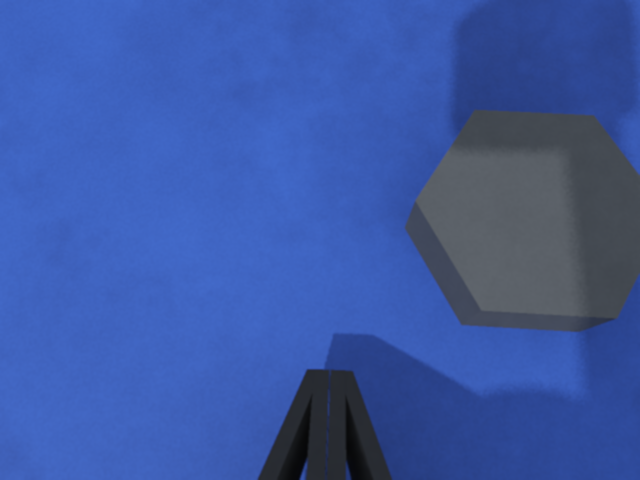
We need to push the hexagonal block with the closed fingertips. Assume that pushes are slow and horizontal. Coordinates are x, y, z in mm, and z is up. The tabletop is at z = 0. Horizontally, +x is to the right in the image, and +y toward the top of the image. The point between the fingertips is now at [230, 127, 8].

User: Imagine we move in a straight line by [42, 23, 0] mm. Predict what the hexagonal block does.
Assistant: It slides, and turns counterclockwise by about 20° (seen from above).

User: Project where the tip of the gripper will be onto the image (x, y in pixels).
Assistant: [526, 280]

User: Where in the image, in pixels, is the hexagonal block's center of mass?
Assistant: [526, 221]

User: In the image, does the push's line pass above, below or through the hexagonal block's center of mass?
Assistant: Below it
